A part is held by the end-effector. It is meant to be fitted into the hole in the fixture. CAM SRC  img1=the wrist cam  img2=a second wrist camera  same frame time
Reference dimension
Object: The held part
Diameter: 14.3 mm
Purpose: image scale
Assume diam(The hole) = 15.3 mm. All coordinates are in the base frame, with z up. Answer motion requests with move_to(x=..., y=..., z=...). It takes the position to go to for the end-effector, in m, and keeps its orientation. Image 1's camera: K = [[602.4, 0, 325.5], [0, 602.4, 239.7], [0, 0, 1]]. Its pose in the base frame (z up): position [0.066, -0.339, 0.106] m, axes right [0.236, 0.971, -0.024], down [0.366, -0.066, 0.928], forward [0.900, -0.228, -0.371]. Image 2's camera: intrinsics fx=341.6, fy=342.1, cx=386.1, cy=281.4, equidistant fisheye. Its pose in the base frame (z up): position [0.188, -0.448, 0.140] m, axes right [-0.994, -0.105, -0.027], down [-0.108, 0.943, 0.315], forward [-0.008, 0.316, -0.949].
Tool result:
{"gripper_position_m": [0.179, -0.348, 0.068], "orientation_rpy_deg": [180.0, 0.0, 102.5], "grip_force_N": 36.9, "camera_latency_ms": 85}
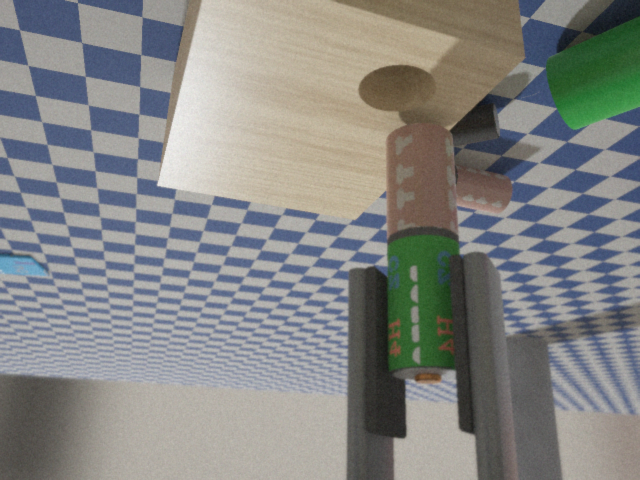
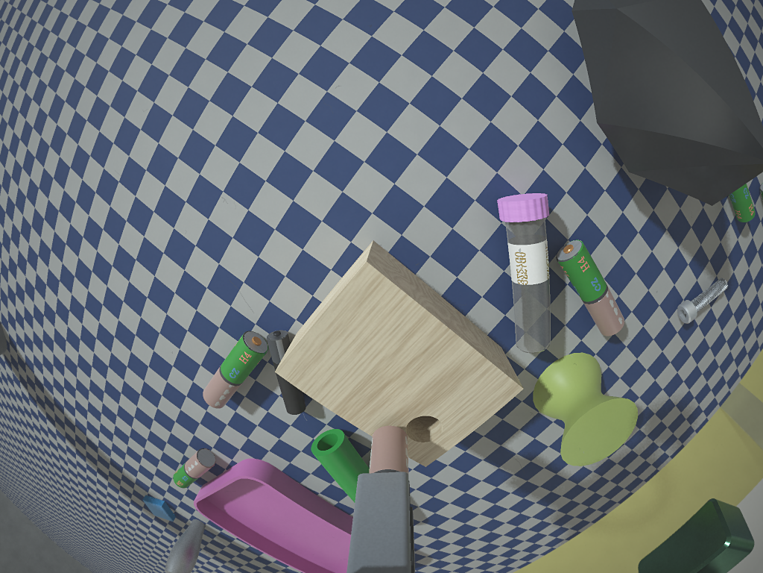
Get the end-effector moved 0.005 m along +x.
move_to(x=0.184, y=-0.348, z=0.068)
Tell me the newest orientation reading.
[180.0, 0.0, 102.5]
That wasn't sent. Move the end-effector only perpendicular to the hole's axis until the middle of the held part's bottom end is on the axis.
move_to(x=0.165, y=-0.351, z=0.068)
